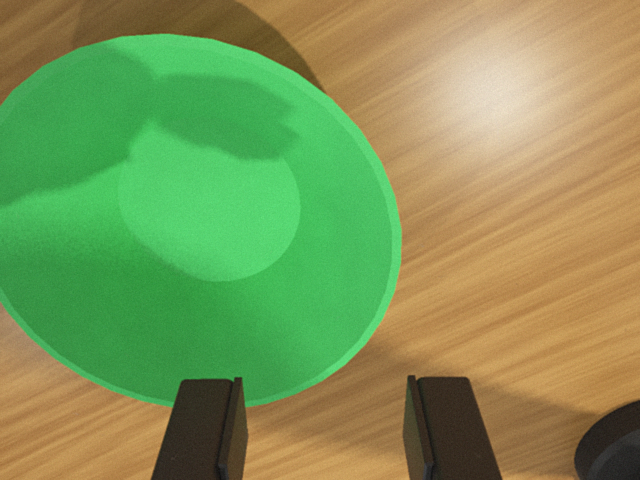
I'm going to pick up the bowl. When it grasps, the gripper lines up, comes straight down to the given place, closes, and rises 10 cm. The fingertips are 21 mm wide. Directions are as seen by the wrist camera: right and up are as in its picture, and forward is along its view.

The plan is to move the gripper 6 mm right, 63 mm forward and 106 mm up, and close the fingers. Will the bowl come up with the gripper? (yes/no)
no
